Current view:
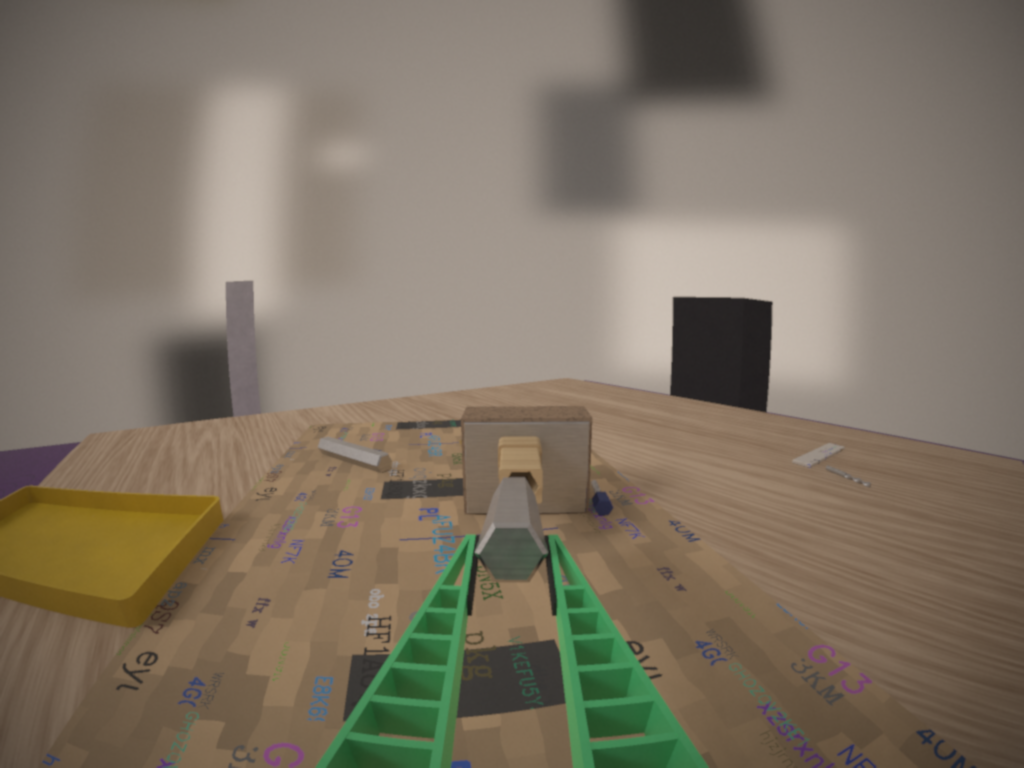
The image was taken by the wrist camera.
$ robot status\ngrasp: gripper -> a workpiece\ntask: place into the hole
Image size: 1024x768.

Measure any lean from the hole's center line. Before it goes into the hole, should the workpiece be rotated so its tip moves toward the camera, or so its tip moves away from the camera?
It should be rotated so its tip moves toward the camera.
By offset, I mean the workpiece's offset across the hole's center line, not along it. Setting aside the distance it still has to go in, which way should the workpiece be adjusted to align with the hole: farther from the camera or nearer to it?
Farther
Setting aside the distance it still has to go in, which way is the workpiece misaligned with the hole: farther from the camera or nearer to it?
Nearer
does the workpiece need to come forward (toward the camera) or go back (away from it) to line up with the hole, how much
back, 11 mm
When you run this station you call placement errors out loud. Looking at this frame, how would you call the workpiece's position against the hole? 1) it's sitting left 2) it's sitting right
1
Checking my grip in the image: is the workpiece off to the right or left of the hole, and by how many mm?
Left, 3 mm
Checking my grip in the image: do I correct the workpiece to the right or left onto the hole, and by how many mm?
Right, 3 mm
